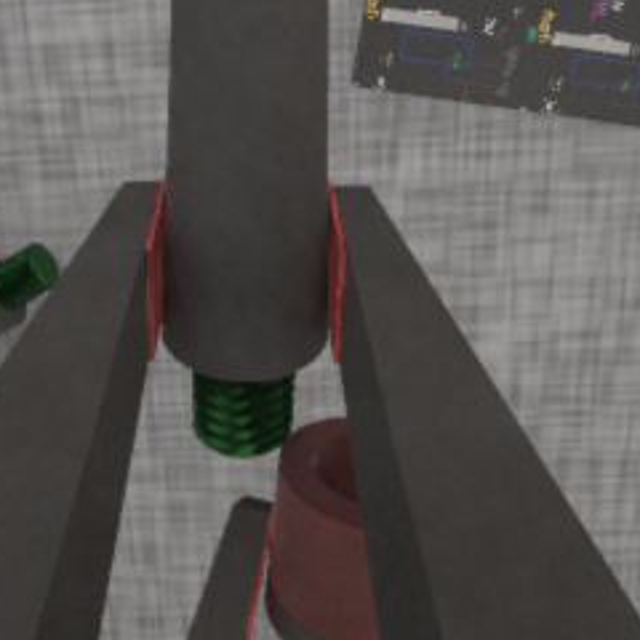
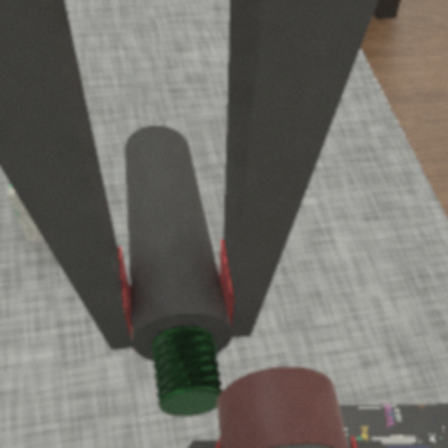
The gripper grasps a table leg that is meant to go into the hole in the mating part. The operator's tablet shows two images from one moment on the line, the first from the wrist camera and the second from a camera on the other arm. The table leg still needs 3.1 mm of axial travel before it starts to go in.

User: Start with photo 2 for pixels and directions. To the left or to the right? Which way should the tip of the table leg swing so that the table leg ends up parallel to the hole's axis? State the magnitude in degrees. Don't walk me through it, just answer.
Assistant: Left, 3°
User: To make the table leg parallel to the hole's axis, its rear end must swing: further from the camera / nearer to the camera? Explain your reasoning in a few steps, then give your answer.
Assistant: Tip at (191, 404)
50 mm back along its center line: (169, 237)
If it were straight, that would be at (183, 255)
The difference has a component of 21.3 px nearer to the camera
At about 2.79 px/mm, that's 21.3 / 2.79 = 7.6 mm
Its rear end leans asin(7.6 / 50) = 9° that way, so its tip points further from the camera
Final answer: Further
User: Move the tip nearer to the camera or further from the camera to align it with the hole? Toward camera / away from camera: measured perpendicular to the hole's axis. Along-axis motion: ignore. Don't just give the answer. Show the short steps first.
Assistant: Photo 2: tip at (191, 404), hole at (277, 401)
Photo 1: tip at (242, 423), hole at (370, 469)
Let g be the gap along the axis, d the offset away from photo 2's camera, and s the offset to the right in photo 2
s ≈ -19.9 mm
In photo 2 it looks 2.2 mm out along the axis: 0.85 g - 0.52 d - 0.05 s = 2.2
In photo 1 it looks 2.5 mm out along the axis: 0.84 g + 0.54 d + 0.08 s = 2.5
Solving: g = 3.1 mm, d = 2.8 mm
Final answer: Nearer
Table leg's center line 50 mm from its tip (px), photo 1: (247, 122)
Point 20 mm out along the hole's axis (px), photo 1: (385, 347)
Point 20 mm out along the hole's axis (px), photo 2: (266, 334)
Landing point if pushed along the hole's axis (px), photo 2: (192, 416)
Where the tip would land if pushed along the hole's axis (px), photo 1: (241, 442)
